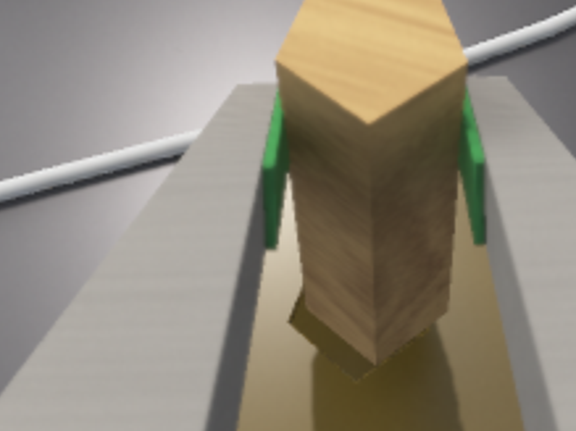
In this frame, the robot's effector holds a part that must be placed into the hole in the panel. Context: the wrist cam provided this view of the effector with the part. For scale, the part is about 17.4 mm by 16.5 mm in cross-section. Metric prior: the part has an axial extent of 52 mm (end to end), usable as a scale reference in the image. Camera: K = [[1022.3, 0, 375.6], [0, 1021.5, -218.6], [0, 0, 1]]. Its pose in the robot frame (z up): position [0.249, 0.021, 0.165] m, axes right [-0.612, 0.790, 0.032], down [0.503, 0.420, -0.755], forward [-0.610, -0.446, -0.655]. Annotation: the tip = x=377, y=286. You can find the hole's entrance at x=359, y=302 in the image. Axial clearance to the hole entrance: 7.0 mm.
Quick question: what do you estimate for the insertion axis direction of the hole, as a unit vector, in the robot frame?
[0.00, 0.00, -1.00]
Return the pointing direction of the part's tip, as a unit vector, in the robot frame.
[-0.01, 0.04, -1.00]
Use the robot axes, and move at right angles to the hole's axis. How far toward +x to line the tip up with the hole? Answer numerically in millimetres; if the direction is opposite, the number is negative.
0.5
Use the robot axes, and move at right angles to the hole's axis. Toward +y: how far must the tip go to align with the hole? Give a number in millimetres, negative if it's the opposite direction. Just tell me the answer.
-2.2
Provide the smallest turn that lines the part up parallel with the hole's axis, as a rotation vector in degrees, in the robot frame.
[-3, -1, 0]
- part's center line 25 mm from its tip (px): x=375, y=183
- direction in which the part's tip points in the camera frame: [0.01, 0.77, 0.64]
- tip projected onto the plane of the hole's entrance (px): x=375, y=310
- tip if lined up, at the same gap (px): x=361, y=278
